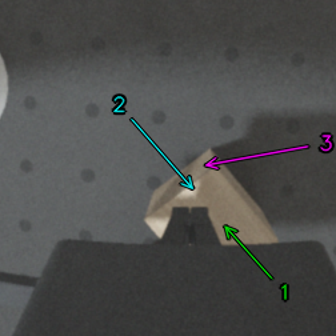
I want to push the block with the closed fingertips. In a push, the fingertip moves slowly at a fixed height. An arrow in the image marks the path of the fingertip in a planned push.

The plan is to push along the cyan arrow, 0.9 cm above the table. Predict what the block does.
It slides along with almost no turn.
